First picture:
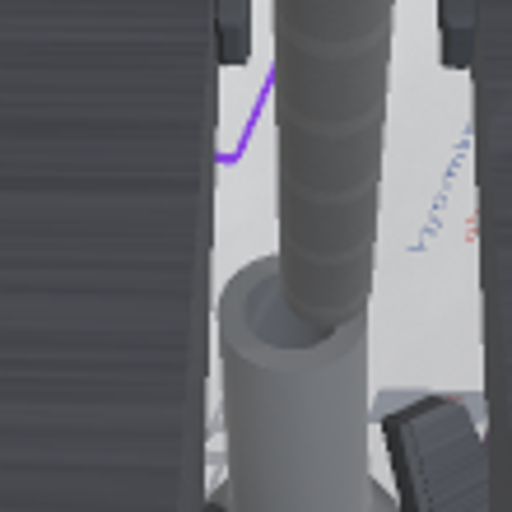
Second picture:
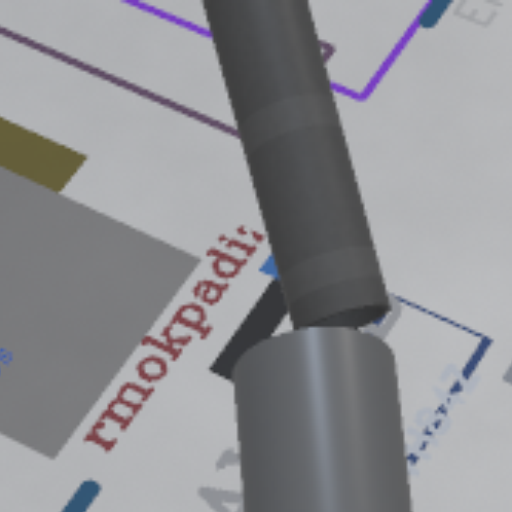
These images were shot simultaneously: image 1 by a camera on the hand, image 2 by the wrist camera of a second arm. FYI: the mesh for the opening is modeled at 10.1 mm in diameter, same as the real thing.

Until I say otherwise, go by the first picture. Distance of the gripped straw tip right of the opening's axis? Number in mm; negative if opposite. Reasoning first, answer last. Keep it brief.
Tip at (325, 281), opening at (292, 310)
Gap along the axis ≈ 3.7 mm
Pushed straight in, it lands at (326, 306)
Its miss has a component of 34.2 px right
Scale that way ≈ 9.76 px/mm
Offset = 34.2 / 9.76 = 3.5 mm
Answer: 3.5

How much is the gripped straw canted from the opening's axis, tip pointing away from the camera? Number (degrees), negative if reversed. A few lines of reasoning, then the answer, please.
If it were straight, the gripped straw would be seen about 41° from end-on
It's seen about 21° from end-on
Its tail end leans 41 - 21 = 20° toward the camera, so its tip points away from the camera
Answer: 20

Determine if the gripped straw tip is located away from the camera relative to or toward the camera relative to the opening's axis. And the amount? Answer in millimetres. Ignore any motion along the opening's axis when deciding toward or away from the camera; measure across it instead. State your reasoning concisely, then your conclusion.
The first picture: tip at (325, 281), opening at (292, 310)
The second picture: tip at (343, 322), opening at (314, 370)
Let g be the gap along the axis, d the offset away from the first picture's camera, and s the offset to the right in the first picture
s ≈ 3.5 mm
In the first picture it looks 2.7 mm out along the axis: 0.65 g + 0.76 d - 0.01 s = 2.7
In the second picture it looks 4.0 mm out along the axis: 0.88 g - 0.41 d + 0.26 s = 4.0
Solving: g = 3.7 mm, d = 0.4 mm
Answer: Away, 0.4 mm

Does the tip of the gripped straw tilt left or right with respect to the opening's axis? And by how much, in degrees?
Left, 1 degree
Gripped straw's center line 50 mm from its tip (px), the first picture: (331, 53)
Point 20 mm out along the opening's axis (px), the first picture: (287, 170)
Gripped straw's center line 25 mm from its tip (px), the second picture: (270, 57)
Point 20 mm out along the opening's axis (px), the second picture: (296, 186)
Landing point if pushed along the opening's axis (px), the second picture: (346, 358)
